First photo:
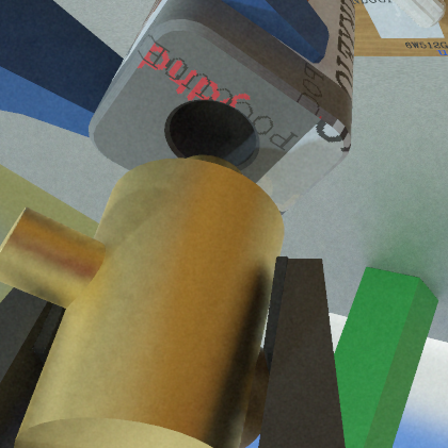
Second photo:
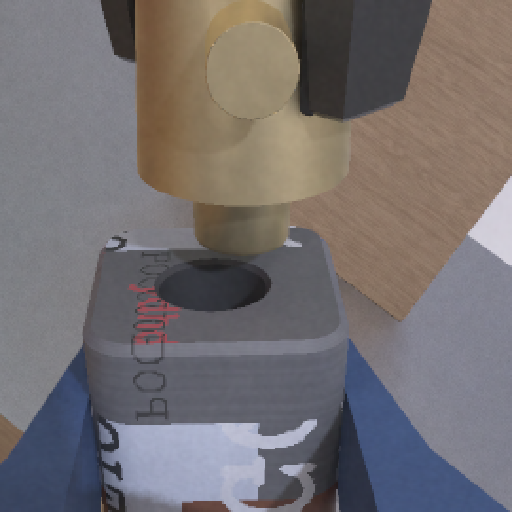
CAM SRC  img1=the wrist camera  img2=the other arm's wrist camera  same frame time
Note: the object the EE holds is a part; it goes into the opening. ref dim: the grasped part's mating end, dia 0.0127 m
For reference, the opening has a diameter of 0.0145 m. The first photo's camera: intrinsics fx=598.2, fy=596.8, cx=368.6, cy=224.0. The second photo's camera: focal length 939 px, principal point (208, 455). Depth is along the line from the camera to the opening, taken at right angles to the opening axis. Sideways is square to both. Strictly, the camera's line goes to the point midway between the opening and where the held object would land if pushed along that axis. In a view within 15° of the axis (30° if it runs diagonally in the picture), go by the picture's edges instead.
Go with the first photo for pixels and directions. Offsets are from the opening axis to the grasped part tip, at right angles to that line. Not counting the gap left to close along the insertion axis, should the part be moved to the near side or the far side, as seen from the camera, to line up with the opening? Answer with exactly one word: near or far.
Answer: near

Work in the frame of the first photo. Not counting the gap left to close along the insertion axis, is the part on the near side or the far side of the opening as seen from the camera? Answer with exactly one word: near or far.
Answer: far

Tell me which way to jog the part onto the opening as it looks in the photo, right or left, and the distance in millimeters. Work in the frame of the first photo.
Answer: Left, 1.6 millimeters

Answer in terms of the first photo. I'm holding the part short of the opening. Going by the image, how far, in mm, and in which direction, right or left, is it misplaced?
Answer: 1.6 mm, right
